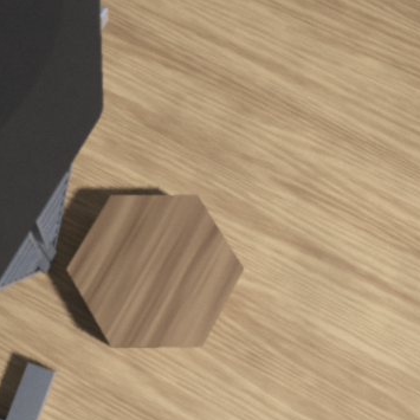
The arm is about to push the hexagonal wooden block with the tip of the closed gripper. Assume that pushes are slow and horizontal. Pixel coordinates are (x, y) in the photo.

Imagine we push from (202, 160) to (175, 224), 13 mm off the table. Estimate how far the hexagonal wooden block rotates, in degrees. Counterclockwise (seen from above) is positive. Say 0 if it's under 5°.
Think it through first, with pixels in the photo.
In the photo, it goes mostly down.
The center of mass is at (153, 273).
The push's line passes through the center of mass.
Pushing down, through the center of mass, slides it with almost no turn.
Answer: 0
